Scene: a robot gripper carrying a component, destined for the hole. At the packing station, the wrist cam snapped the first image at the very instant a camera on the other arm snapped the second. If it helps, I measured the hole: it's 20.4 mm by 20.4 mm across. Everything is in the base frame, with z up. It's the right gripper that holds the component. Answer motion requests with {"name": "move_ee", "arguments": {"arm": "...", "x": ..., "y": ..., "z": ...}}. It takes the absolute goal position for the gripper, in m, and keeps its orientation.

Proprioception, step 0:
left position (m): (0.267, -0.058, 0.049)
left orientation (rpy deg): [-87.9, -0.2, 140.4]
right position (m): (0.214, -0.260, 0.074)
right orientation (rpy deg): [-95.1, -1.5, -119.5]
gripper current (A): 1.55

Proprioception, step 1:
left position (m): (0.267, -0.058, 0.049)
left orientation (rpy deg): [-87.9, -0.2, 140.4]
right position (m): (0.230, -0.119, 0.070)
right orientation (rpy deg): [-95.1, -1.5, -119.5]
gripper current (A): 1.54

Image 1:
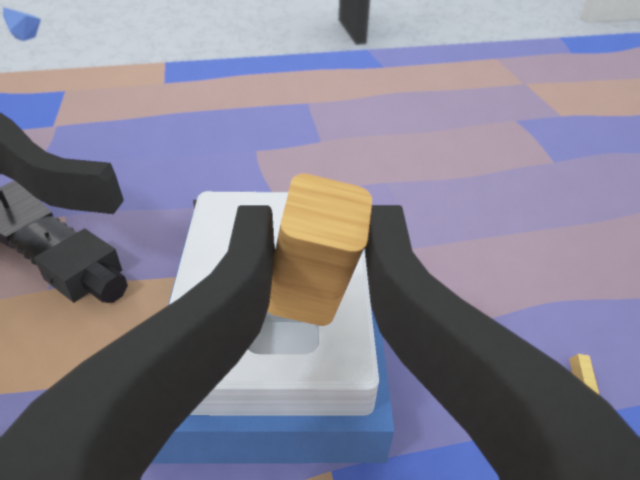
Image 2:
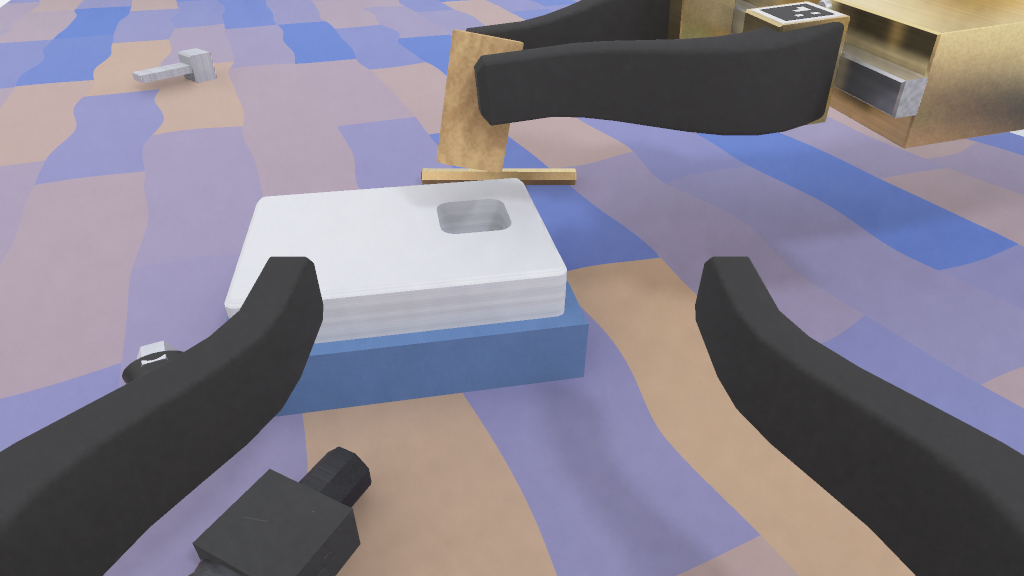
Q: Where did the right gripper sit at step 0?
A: (0.214, -0.260, 0.074)
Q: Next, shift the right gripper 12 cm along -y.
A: {"name": "move_ee", "arguments": {"arm": "right", "x": 0.230, "y": -0.239, "z": 0.070}}
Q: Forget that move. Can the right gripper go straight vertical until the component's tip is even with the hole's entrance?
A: {"name": "move_ee", "arguments": {"arm": "right", "x": 0.230, "y": -0.119, "z": 0.056}}
